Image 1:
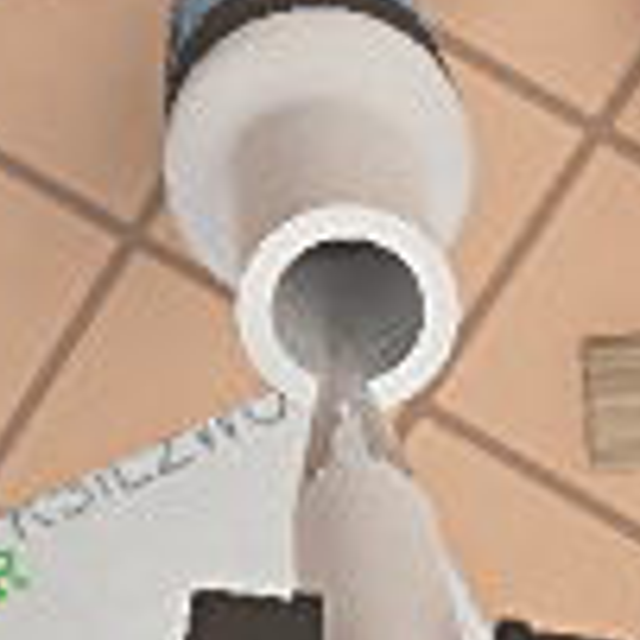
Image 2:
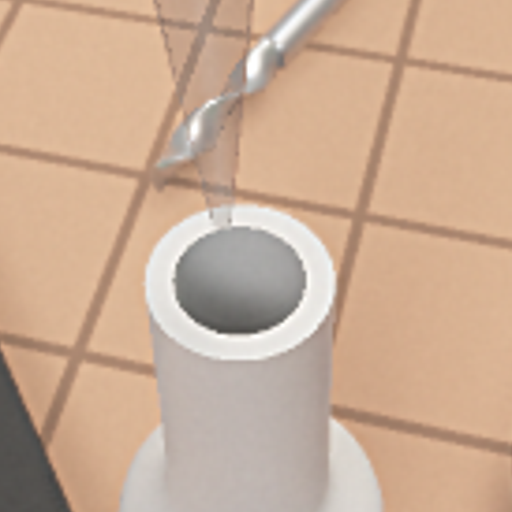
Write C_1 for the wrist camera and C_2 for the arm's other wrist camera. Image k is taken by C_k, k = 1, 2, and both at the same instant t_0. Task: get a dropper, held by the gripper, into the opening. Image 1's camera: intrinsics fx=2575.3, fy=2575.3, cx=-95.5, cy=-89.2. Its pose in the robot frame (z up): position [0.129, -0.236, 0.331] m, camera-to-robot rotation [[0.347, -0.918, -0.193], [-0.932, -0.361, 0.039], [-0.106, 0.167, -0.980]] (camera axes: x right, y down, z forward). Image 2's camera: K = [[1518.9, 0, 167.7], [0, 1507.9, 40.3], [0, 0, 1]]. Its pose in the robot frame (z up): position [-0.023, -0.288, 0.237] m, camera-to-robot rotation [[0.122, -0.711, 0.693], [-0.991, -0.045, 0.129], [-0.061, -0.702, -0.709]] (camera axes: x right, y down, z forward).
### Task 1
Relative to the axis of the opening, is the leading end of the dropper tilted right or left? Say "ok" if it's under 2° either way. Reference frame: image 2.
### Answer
ok
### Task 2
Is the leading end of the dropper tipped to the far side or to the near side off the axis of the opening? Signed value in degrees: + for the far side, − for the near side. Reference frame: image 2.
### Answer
0
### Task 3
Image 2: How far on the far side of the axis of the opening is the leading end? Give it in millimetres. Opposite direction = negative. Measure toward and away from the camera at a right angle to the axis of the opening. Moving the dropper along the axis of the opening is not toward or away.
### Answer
-0.2
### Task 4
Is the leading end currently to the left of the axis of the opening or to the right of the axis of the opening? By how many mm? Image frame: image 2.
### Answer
Left, 1.5 mm
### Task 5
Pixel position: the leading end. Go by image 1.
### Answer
(337, 346)
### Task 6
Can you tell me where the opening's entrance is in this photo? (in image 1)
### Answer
(347, 310)
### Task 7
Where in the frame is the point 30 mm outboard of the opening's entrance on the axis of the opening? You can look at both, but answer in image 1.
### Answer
(372, 436)
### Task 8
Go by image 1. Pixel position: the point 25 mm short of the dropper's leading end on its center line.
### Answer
(353, 458)
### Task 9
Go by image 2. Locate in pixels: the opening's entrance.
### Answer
(239, 279)
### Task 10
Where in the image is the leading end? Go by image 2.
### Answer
(221, 221)
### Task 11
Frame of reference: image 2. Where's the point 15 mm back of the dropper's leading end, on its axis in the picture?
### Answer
(213, 118)
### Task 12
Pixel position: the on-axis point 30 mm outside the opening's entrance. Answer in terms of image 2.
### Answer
(229, 76)
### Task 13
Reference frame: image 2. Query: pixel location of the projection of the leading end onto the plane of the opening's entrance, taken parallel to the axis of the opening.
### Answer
(224, 282)
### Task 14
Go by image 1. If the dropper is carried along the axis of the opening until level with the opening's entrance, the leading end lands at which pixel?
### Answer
(330, 309)
